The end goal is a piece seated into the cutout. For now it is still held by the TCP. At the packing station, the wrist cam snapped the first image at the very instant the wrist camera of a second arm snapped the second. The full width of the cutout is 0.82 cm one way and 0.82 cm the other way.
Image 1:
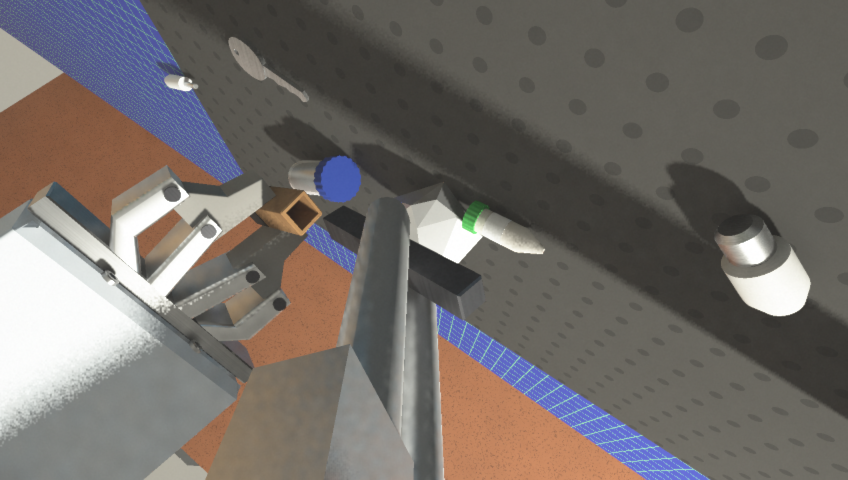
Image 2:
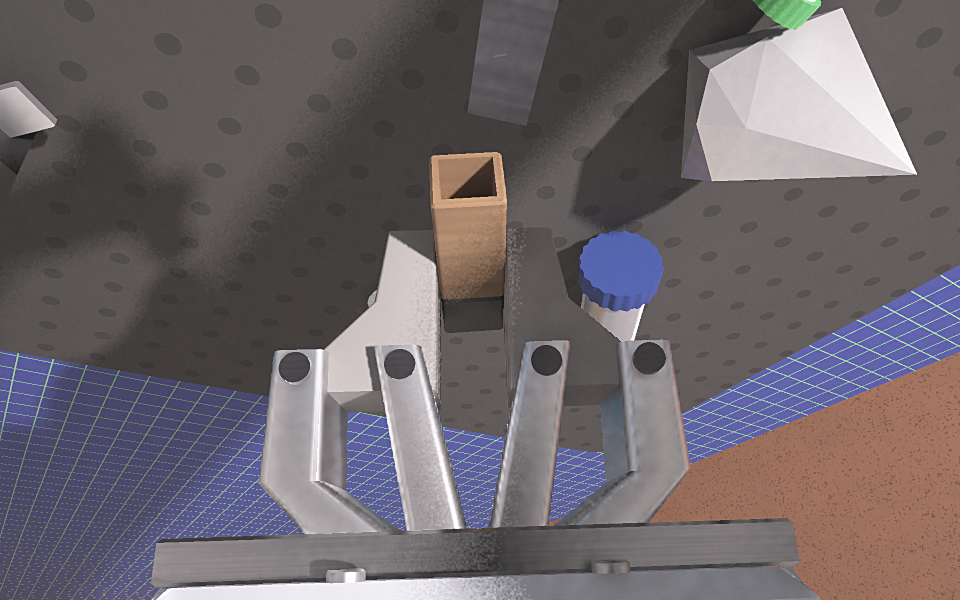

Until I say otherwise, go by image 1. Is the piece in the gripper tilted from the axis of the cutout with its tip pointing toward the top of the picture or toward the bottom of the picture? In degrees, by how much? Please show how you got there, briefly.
Tip at (336, 221)
50 mm back along its center line: (447, 284)
If it were straight, that would be at (454, 245)
The difference has a component of 39.7 px toward the bottom of the picture
At about 4.27 px/mm, that's 39.7 / 4.27 = 9.3 mm
Its rear end leans asin(9.3 / 50) = 11° that way, so its tip points toward the top of the picture
Answer: up, 11 degrees
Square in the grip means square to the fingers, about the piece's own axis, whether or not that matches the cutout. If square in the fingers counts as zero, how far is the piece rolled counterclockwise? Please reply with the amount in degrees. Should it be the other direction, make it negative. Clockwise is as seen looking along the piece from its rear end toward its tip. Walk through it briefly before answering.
Across its tip, its midline runs from (327, 227) to (345, 215)
Square in the fingers, that would run from (327, 227) to (345, 215)
So it's rolled about 0°
Answer: 0
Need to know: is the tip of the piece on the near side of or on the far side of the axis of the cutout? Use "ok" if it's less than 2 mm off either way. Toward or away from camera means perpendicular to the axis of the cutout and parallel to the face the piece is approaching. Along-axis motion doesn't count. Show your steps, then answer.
Image 1: tip at (336, 221), cutout at (302, 213)
Image 2: tip at (500, 100), cutout at (466, 177)
Let g be the gap along the axis, d the offset away from image 1's camera, and s the offset downward in image 1
s ≈ 0.5 mm
In image 1 it looks 10.4 mm out along the axis: 0.49 g + 0.87 d = 10.4
In image 2 it looks 10.0 mm out along the axis: 0.72 g + 0.42 d - 0.56 s = 10.0
Solving: g = 10.9 mm, d = 5.8 mm
Answer: far side
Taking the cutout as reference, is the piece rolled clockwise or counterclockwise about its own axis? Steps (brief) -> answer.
Across its tip, its midline runs from (327, 227) to (345, 215)
Matched to the cutout, that would run from (328, 229) to (344, 214)
So it's rolled about 13° clockwise
Answer: clockwise
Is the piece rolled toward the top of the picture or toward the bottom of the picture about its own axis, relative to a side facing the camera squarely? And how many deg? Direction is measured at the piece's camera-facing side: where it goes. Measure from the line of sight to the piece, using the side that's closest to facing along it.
up, 33 degrees
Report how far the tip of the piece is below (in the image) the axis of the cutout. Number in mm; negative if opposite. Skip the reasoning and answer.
0.5
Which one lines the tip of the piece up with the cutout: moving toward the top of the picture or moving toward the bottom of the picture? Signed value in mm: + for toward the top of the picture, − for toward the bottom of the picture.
0.5
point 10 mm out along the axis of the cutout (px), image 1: (319, 216)
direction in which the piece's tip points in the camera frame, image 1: [-0.66, -0.32, 0.68]
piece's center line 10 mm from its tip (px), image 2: (513, 39)
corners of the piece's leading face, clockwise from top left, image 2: (479, 77), (529, 87), (522, 124), (471, 113)
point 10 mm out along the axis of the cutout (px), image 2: (464, 122)
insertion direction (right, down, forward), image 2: [0.01, 0.57, 0.82]
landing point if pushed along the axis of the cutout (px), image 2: (499, 161)
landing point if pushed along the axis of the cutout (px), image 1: (318, 217)
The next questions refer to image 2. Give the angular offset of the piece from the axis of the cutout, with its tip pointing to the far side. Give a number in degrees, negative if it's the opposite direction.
8
